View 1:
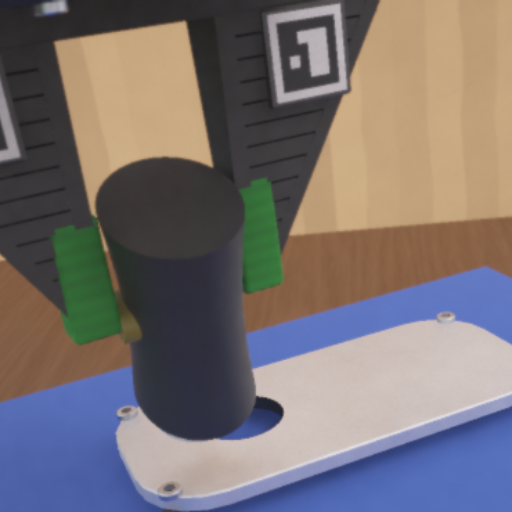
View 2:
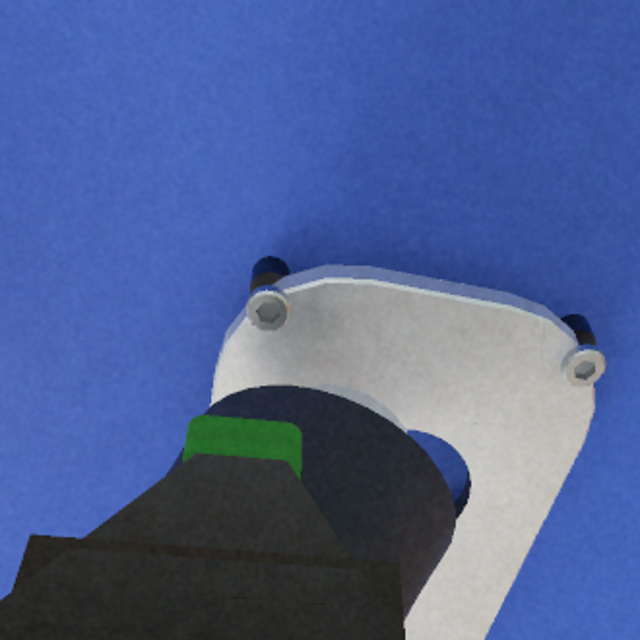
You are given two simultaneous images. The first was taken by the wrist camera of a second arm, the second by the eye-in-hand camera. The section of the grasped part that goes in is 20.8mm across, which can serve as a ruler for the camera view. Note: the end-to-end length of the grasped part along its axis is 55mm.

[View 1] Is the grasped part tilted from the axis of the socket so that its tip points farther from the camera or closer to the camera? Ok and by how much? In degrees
Farther, 19 degrees
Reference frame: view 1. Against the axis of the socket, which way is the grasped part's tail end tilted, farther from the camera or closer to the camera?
Closer
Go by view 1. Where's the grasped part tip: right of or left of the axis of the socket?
Left
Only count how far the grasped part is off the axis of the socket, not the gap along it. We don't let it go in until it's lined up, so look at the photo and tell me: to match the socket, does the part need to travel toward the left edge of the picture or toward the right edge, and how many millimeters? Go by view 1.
Toward the right edge, 9.7 mm
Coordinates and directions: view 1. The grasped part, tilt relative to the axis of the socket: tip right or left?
Left
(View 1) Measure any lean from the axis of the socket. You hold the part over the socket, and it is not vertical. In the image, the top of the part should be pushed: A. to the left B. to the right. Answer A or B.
A
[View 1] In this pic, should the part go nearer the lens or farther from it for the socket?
Farther
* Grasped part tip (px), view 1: (197, 409)
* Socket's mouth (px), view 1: (240, 417)
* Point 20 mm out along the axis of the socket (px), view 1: (228, 345)
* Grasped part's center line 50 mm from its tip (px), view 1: (172, 227)
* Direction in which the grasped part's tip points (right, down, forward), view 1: [0.00, 0.70, 0.71]
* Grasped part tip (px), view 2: (339, 459)
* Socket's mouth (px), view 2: (395, 491)
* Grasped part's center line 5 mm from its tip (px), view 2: (326, 479)
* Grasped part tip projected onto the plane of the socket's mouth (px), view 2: (337, 404)
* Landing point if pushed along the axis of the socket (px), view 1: (206, 453)
